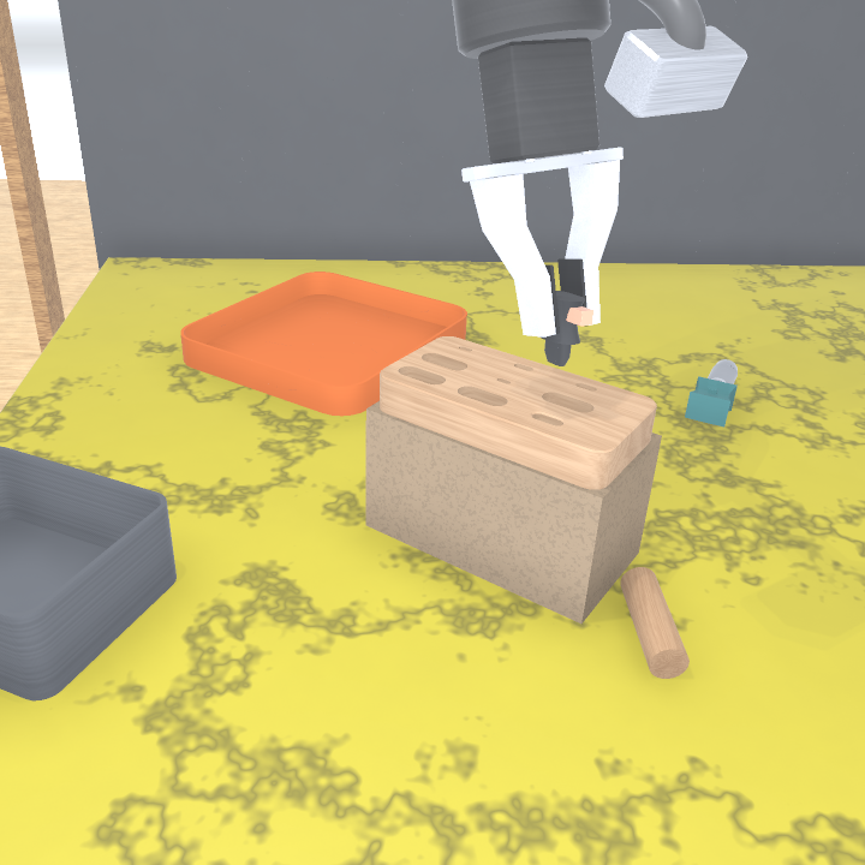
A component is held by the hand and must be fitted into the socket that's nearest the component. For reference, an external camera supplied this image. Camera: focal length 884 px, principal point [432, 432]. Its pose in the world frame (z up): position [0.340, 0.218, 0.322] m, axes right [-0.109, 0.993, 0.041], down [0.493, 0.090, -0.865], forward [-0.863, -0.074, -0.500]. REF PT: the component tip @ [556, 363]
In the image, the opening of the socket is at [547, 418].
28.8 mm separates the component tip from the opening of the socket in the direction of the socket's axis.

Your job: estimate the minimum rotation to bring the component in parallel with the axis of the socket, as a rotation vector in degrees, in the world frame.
[-1, 9, 0]
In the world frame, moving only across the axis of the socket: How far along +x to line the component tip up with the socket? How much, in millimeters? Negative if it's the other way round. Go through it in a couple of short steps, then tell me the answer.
Move right ≈ -0.8 mm, along [0.06, 1.00, 0.00]
Move farther from the camera ≈ -5.6 mm, along [-1.00, 0.06, 0.00]
x: -0.8 × 0.06 + -5.6 × -1.0 = 5.6 mm
So: 5.6
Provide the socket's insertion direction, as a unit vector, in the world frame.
[0.00, 0.00, -1.00]
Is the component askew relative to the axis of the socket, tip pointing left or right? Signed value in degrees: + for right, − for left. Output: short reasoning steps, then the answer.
Tip at [556, 363]
30 mm back along its center line: [562, 304]
If it were straight, that would be at [563, 307]
The difference has a component of 1.3 px left
At about 2.07 px/mm, that's 1.3 / 2.07 = 0.6 mm
Its back end leans asin(0.6 / 30) = 1° that way, so its tip points right
So: 1
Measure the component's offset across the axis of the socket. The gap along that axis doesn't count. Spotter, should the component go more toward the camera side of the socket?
Yes
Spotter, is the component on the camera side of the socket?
No
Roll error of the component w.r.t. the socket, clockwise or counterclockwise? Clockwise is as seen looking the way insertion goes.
Clockwise
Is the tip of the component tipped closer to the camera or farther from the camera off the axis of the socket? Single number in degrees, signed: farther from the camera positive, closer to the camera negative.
-8
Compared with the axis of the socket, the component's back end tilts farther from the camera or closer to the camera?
Farther
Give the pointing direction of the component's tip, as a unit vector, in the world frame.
[0.15, 0.01, -0.99]
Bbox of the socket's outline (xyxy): [532, 412, 563, 424]
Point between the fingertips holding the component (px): [562, 328]
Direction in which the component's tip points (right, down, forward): [-0.04, 0.93, 0.37]
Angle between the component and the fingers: 12 degrees
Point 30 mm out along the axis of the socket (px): [554, 365]
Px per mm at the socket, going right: 2.0
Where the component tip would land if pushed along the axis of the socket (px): [549, 413]
